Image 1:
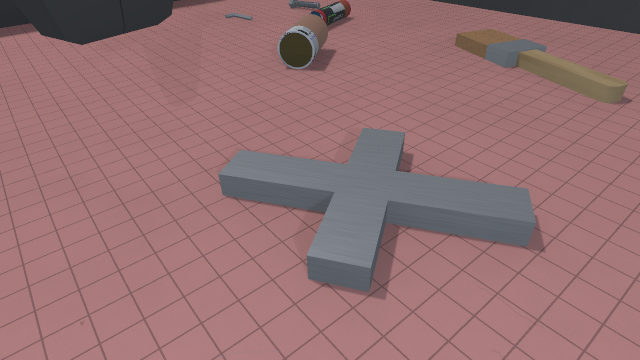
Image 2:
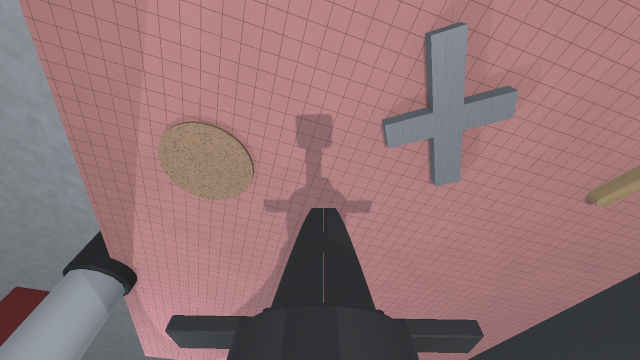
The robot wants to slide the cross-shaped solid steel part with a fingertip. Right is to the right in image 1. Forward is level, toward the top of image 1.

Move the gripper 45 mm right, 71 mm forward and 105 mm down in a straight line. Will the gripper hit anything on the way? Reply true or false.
true
